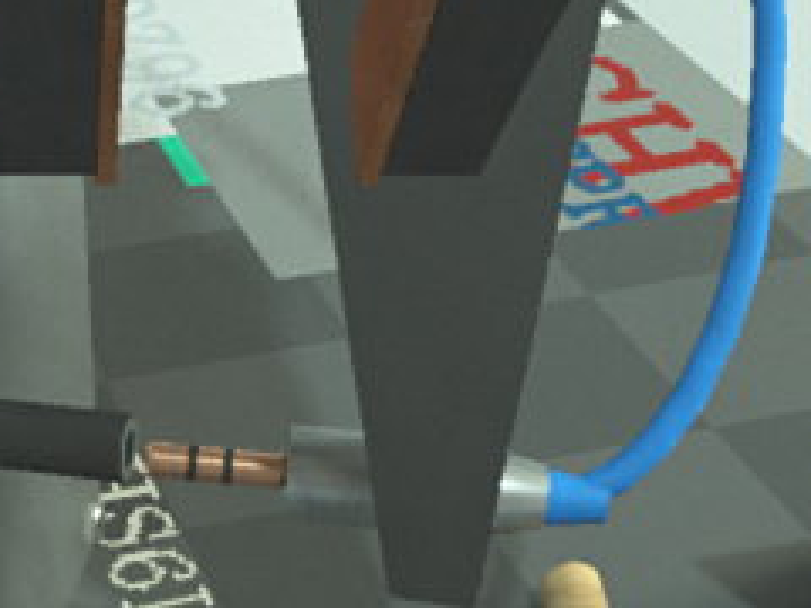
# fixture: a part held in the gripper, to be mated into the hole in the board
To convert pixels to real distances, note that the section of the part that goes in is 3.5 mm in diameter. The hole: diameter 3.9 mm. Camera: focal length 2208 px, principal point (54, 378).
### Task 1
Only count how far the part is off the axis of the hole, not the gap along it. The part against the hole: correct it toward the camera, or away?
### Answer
toward the camera
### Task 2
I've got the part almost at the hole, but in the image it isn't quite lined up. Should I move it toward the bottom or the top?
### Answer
top
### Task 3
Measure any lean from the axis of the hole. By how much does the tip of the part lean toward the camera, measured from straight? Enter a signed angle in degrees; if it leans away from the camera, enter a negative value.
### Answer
10°
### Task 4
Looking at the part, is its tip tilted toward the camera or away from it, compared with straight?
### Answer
toward
